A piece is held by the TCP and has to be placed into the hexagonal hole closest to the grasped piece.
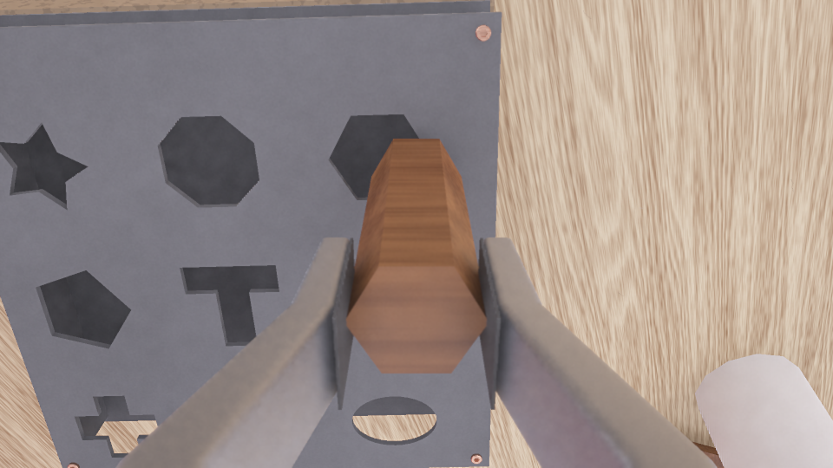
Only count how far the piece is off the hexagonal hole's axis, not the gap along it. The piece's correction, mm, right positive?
-12.3 mm

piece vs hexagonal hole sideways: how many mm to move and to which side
12.3 mm, left

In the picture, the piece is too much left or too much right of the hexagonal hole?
Too much right

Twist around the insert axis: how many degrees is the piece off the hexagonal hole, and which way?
2°, clockwise

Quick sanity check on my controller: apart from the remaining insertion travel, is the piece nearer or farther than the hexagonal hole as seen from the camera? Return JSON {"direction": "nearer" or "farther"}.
{"direction": "farther"}
